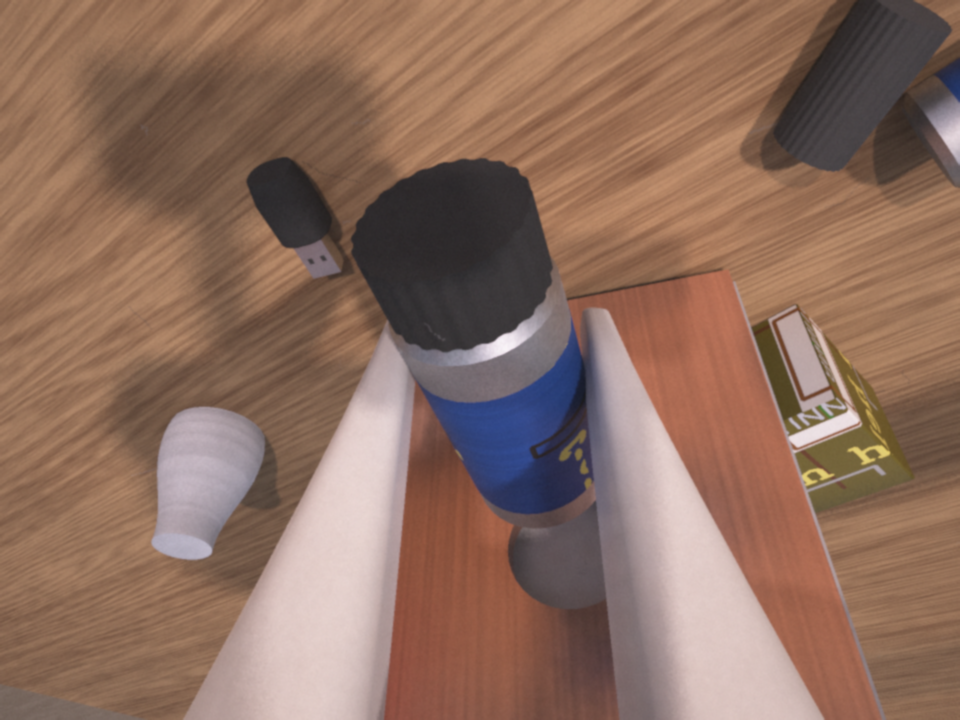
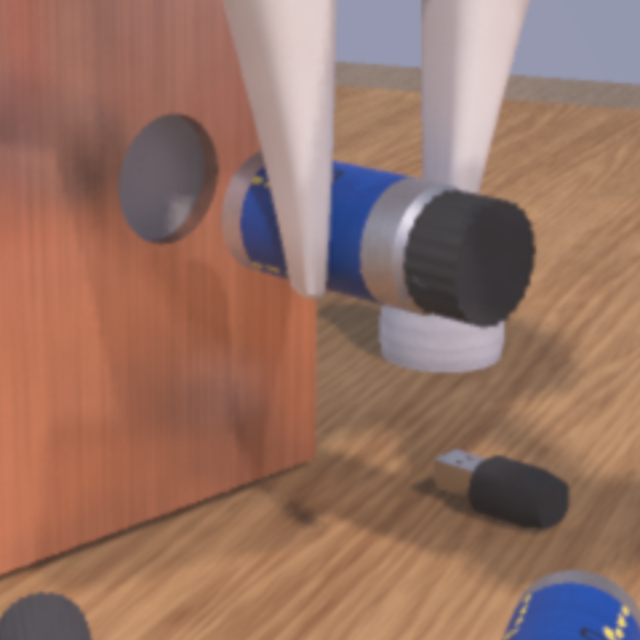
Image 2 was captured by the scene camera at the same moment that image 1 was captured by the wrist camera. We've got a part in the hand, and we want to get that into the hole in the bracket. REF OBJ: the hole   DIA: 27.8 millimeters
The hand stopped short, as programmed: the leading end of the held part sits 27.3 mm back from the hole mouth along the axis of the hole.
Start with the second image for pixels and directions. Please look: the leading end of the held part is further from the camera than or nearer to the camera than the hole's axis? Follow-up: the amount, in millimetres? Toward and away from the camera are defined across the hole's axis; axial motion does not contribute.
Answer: 0 mm
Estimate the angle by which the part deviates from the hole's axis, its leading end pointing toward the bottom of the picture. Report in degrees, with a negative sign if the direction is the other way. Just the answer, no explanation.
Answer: 0
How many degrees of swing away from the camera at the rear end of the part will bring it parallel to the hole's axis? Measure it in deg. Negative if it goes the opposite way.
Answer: 0
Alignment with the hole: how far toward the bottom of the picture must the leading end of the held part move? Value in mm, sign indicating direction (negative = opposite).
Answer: -1
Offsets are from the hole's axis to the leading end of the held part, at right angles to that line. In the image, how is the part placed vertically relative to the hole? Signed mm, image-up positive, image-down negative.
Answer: -1 mm
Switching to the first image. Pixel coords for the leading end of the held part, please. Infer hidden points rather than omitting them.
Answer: (544, 472)
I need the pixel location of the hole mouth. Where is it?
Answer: (570, 544)
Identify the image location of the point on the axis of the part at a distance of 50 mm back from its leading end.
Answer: (465, 279)
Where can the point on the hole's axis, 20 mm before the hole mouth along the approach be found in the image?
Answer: (551, 498)
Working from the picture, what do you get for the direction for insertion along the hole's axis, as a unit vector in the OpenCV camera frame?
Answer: [0.28, 0.64, 0.72]
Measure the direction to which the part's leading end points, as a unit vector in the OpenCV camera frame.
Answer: [0.28, 0.63, 0.72]
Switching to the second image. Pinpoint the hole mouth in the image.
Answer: (169, 179)
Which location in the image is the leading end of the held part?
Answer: (259, 208)
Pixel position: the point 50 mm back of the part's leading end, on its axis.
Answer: (449, 253)
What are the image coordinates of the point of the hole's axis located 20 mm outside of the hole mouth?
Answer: (234, 194)
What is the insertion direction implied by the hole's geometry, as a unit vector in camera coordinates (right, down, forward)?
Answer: [-0.73, -0.16, 0.67]
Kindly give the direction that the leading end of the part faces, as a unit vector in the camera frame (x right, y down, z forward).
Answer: [-0.73, -0.15, 0.67]
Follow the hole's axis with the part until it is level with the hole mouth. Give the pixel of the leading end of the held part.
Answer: (169, 186)
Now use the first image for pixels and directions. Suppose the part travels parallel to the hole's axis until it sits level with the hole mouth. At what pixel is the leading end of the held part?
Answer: (570, 538)
